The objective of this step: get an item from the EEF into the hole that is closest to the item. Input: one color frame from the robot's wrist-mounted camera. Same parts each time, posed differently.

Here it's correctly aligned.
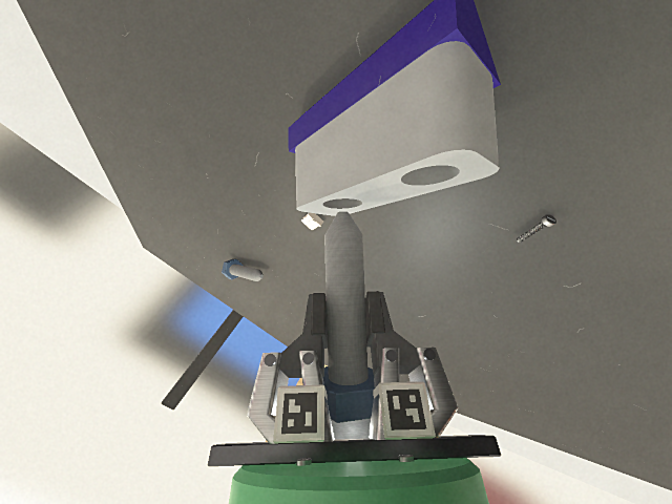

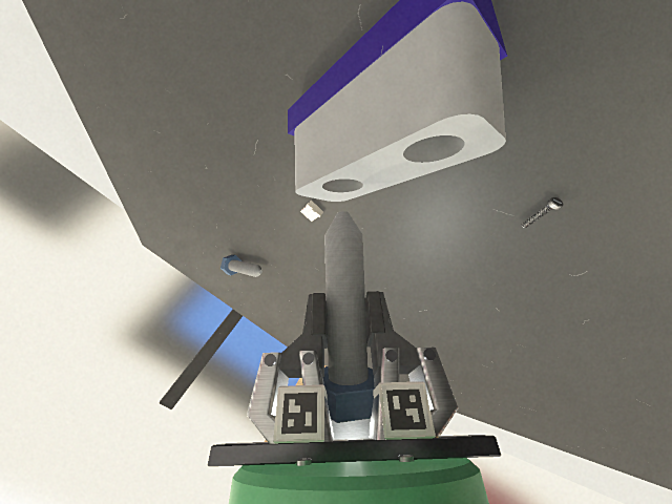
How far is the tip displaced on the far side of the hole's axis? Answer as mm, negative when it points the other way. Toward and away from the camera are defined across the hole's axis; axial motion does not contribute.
+4

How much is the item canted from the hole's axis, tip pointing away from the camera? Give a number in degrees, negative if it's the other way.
0
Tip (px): (342, 212)
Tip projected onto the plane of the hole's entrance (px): (342, 188)

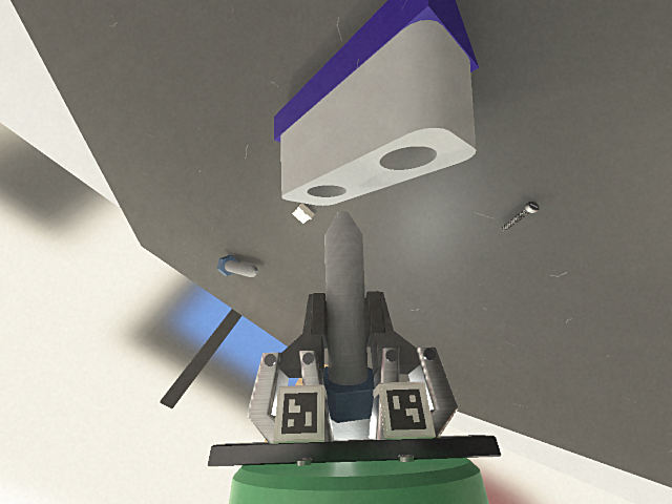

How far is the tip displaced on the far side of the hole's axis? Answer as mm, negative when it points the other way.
0

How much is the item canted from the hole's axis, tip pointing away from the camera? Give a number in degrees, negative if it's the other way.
0
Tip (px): (342, 212)
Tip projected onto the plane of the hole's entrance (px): (342, 191)

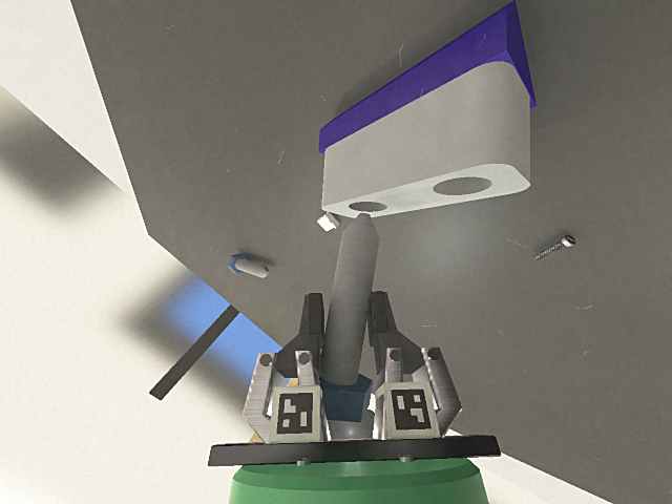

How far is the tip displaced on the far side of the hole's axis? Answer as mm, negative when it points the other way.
-2

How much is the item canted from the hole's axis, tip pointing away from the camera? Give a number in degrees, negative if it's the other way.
+2
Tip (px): (364, 214)
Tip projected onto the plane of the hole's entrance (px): (365, 206)

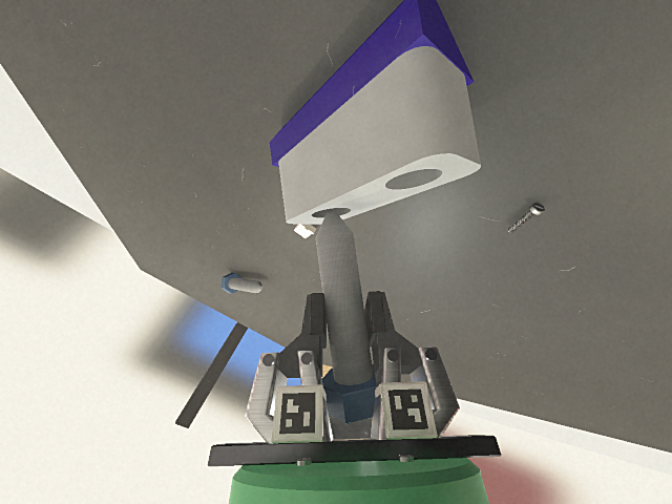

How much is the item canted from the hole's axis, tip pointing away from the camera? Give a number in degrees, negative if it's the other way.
0
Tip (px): (331, 213)
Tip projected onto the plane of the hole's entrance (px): (331, 213)

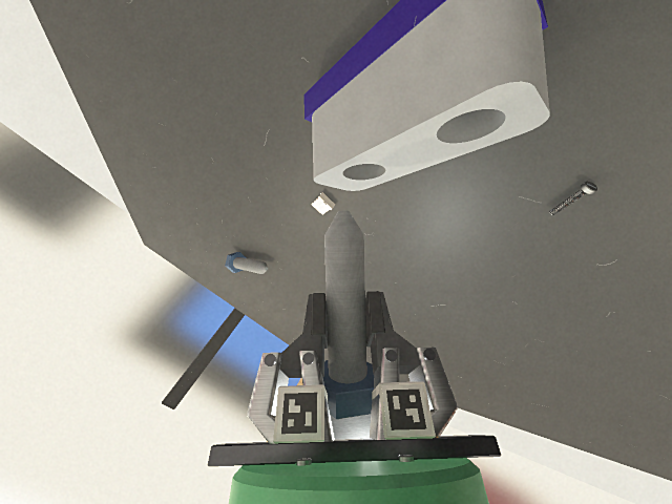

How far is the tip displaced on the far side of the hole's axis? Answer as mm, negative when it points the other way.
+3

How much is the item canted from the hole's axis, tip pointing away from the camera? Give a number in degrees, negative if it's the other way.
-7
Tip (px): (343, 211)
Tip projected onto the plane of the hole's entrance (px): (342, 176)

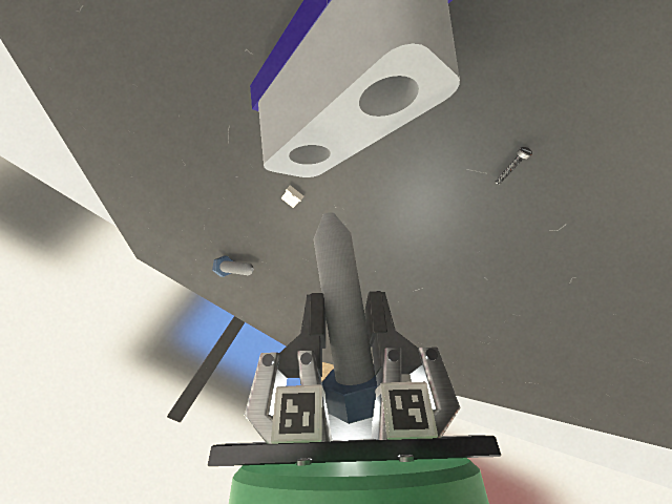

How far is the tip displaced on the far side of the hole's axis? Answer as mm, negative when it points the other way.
+8

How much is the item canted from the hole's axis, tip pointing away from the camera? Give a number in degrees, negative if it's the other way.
0
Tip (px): (328, 213)
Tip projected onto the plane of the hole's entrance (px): (322, 161)

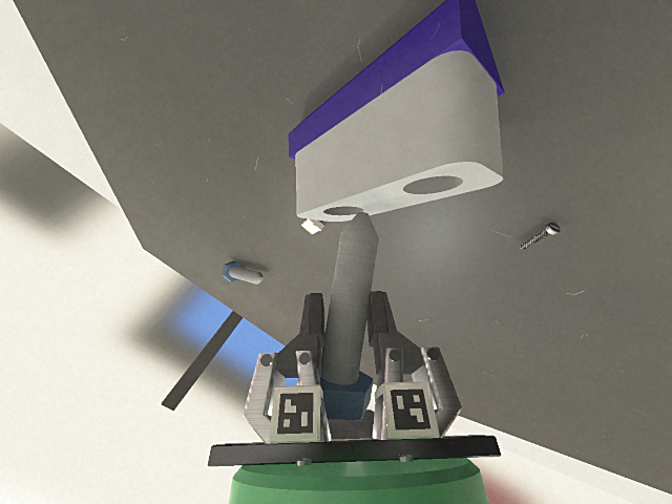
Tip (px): (363, 213)
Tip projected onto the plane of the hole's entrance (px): (363, 211)
